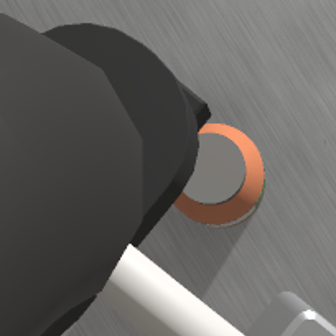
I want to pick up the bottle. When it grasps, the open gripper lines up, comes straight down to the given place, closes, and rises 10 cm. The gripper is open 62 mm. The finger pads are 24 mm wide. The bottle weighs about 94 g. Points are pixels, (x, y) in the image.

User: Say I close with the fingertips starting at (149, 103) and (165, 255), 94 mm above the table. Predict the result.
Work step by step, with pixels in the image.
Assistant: Way in: clear.
The fingers overlap it by 19 mm from their tips.
They meet a corner or a slope.
That's too steep for friction to hold.
Answer: It slips out as the fingers close.
